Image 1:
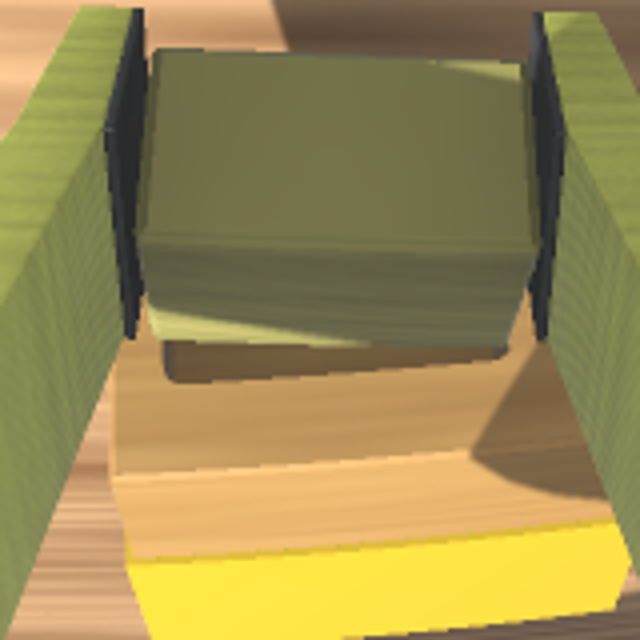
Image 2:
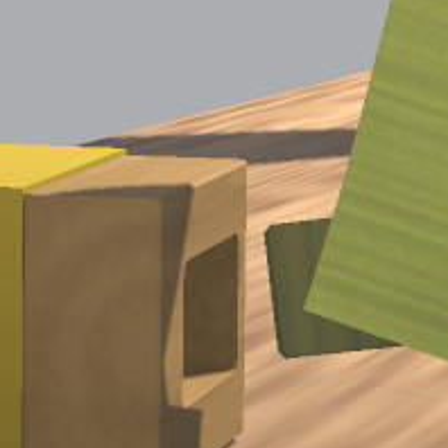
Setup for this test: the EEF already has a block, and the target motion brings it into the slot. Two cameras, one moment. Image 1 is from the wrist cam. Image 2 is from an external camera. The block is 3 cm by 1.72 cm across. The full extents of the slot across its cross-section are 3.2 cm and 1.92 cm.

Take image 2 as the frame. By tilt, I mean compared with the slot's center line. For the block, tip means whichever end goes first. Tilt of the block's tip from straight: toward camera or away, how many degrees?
Away, 3°
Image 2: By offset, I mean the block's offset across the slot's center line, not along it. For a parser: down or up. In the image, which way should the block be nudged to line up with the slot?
down
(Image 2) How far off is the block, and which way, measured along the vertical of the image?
4.6 mm toward the top
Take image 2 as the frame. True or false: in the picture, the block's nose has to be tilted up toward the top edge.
True
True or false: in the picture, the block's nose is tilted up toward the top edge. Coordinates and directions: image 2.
False
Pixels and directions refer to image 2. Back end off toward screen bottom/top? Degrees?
Toward screen top, 9°
